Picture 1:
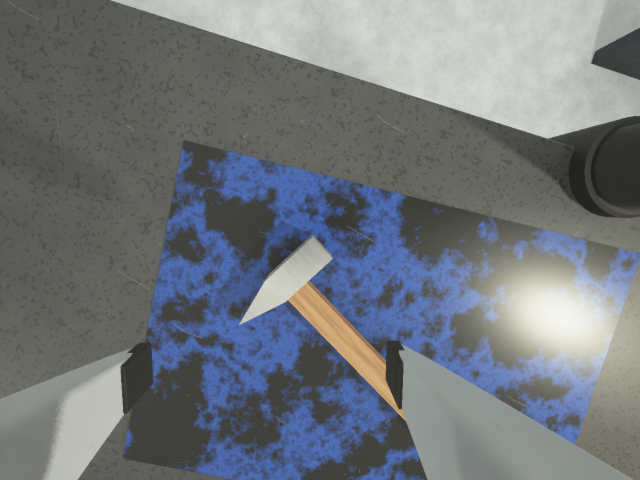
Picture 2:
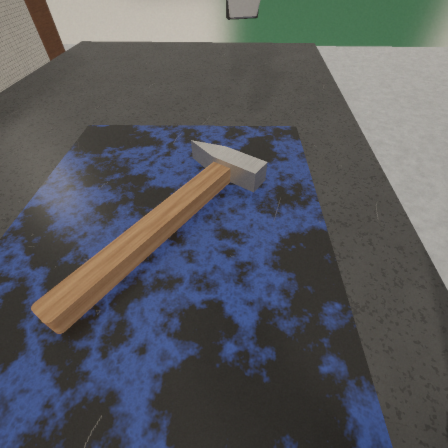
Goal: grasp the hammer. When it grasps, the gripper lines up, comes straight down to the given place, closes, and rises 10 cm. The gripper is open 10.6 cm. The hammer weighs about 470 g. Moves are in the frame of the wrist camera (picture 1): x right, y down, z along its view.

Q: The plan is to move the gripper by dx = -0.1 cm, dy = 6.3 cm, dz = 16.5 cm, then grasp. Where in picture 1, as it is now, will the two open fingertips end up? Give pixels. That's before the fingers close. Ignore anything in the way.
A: [239, 363] and [350, 362]

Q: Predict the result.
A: A finger hits the hammer on the way in.
